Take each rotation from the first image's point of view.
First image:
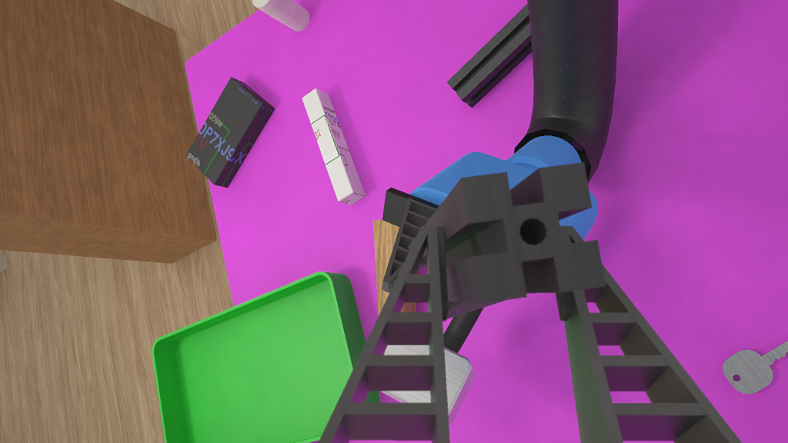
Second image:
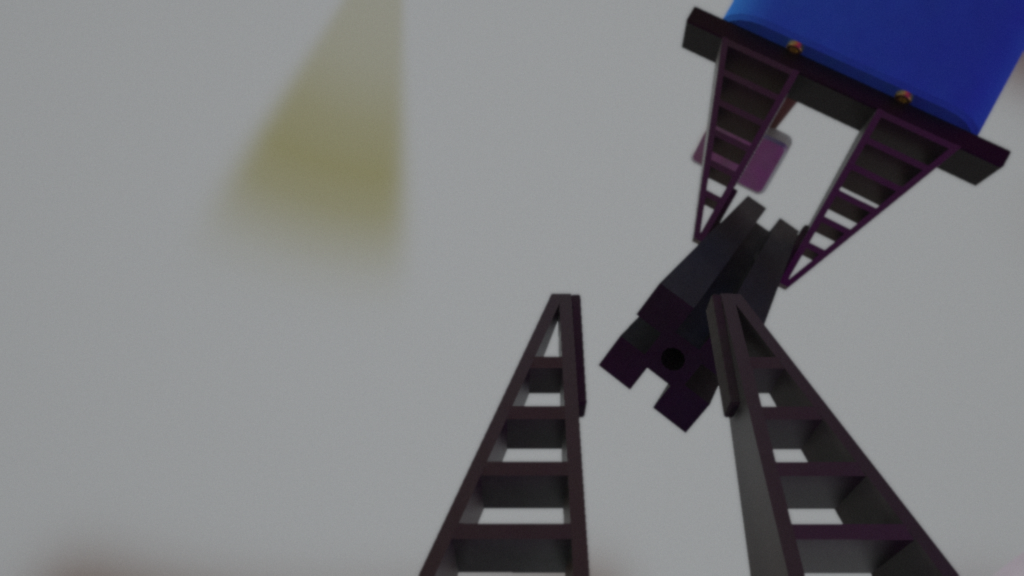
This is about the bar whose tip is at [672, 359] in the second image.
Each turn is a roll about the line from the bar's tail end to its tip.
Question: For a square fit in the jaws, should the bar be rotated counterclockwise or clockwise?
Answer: clockwise

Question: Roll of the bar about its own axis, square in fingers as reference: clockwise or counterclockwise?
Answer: counterclockwise
